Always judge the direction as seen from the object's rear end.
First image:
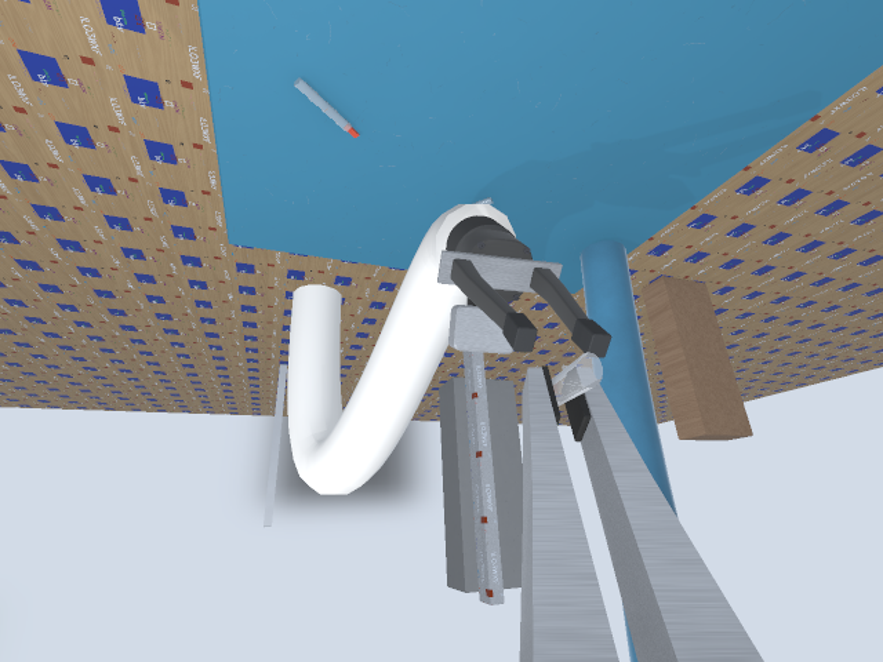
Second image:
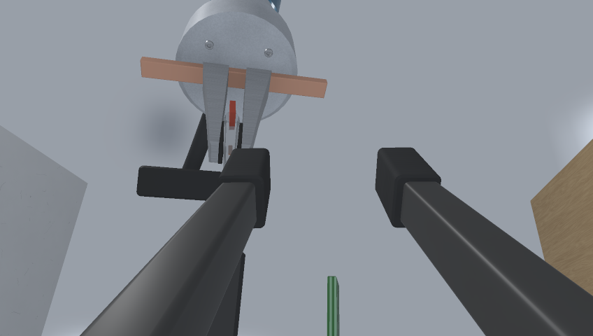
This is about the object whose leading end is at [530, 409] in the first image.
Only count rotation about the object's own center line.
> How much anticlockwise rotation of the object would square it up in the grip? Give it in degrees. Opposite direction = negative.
6
